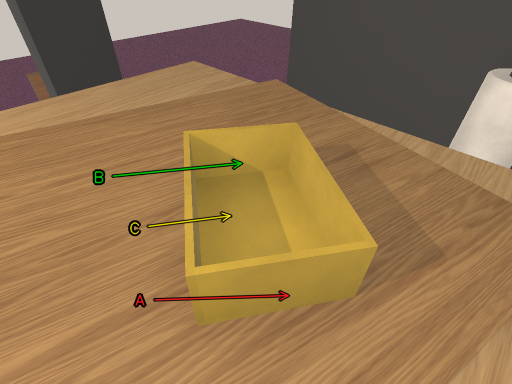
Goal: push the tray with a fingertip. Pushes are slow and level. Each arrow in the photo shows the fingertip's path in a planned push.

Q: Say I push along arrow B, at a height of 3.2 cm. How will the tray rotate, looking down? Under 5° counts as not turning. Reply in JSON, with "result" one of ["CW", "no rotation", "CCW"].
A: {"result": "CW"}
